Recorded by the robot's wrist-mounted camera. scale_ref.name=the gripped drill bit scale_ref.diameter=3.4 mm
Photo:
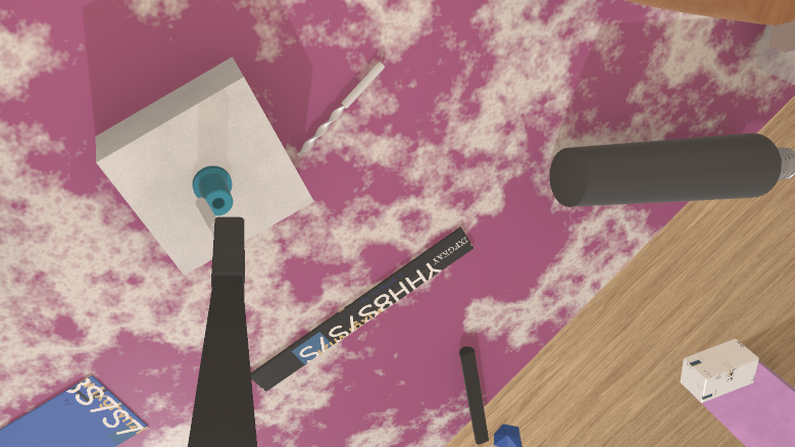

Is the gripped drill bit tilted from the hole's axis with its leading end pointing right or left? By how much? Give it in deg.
left, 6°

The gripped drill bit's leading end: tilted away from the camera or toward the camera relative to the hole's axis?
away

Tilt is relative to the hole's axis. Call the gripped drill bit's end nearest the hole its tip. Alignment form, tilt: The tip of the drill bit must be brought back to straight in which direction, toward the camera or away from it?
The tip must be brought back 8° toward the camera.

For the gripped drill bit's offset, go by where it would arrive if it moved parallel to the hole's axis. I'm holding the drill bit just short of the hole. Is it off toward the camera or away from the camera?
It's off toward the camera.

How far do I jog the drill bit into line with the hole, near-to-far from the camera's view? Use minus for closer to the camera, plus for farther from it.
+15.6 mm

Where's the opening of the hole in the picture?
(218, 203)

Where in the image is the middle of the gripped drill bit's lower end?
(200, 202)

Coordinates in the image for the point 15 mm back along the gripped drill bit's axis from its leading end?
(210, 219)

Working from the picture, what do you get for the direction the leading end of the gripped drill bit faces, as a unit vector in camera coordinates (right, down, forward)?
[-0.31, -0.36, 0.88]

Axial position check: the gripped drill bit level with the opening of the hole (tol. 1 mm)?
no

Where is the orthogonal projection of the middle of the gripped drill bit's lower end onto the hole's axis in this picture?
(229, 236)

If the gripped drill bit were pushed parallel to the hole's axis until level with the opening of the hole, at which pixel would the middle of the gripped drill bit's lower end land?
(191, 170)

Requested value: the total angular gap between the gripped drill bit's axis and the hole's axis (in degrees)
10°
